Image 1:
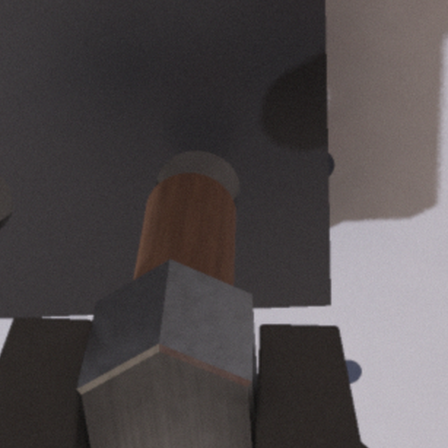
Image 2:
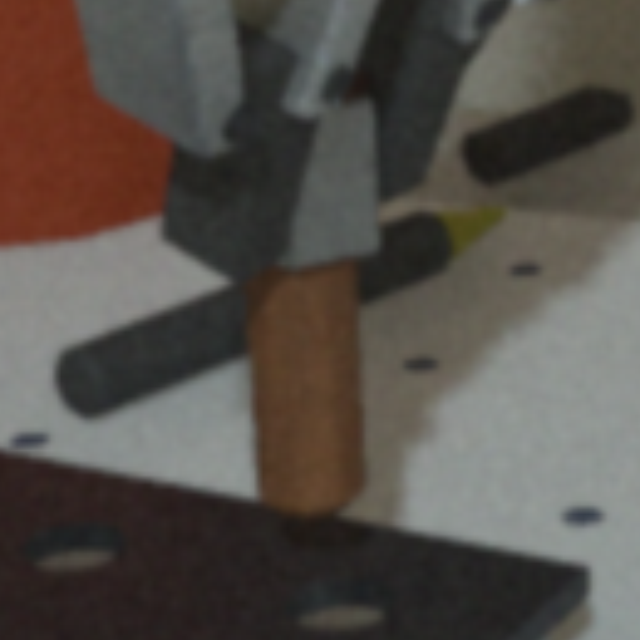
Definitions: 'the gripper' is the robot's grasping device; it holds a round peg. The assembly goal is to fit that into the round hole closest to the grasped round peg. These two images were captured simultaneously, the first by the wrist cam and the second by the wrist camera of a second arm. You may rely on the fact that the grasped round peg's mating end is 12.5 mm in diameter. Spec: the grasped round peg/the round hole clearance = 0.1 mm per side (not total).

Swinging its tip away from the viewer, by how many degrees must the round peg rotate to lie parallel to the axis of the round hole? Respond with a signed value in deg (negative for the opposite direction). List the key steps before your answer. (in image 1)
Tip at (191,207)
30 mm back along its center line: (179,327)
If it were straight, that would be at (176,326)
The difference has a component of 0.5 px away from the viewer
At about 7.1 px/mm, that's 0.5 / 7.1 = 0.1 mm
Its rear end leans asin(0.1 / 30) = 0° that way
So: 0
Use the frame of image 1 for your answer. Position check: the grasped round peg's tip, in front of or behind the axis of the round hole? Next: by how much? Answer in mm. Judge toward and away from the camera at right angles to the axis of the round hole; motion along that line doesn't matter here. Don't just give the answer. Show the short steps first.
Image 1: tip at (191,207), round hole at (198,189)
Image 2: tip at (312,501), round hole at (341,602)
Let g be the gap along the axis, d the offset away from image 1's camera, and s the offset to the right in image 1
s ≈ -0.6 mm
In image 1 it looks 2.7 mm out along the axis: 0.45 g + 0.89 d = 2.7
In image 2 it looks 11.5 mm out along the axis: 0.89 g - 0.31 d + 0.32 s = 11.5
Solving: g = 12.1 mm, d = -3.1 mm
So: In front, 3.1 mm
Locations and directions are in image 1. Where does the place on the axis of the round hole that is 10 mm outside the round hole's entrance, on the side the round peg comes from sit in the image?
(194,220)
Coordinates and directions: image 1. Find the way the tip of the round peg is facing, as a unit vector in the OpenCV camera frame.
[-0.01, -0.55, 0.83]
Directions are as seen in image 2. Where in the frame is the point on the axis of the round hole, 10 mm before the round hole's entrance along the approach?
(336,522)
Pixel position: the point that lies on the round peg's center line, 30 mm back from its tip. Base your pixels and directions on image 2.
(299,251)
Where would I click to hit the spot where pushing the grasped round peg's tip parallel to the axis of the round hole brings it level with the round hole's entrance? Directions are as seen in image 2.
(318,597)
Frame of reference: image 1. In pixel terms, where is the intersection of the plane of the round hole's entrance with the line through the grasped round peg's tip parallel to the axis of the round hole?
(196,170)
